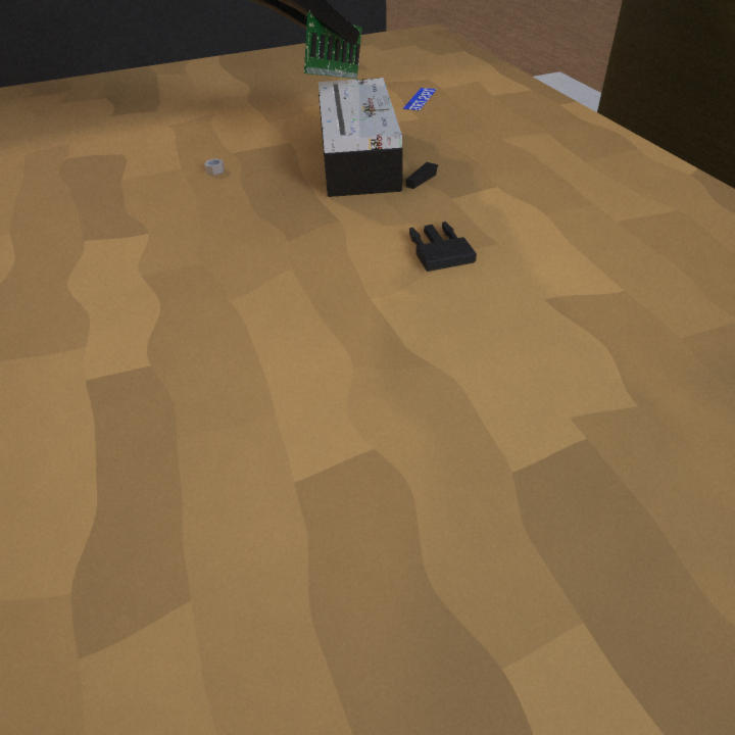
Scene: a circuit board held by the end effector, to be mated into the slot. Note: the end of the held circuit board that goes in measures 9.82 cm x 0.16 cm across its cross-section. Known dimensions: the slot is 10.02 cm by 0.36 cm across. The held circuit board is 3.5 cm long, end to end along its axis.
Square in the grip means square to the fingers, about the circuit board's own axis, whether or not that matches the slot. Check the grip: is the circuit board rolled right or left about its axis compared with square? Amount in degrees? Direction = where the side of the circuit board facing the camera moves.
27° right
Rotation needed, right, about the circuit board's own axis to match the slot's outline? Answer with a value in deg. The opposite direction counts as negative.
+25
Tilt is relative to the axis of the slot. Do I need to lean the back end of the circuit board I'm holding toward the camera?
Yes.
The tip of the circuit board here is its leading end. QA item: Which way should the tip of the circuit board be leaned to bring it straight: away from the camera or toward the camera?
The tip should be leaned 17° away from the camera.
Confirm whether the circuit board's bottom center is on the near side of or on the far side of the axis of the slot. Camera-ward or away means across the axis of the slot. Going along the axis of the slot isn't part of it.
Far side
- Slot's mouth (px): (338, 107)
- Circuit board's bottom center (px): (333, 76)
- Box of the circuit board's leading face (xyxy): [305, 73, 356, 78]
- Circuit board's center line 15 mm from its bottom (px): (335, 52)
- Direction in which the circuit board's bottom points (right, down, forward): [-0.11, 0.89, 0.43]
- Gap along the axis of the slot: 18.7 mm
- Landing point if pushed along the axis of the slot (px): (335, 103)
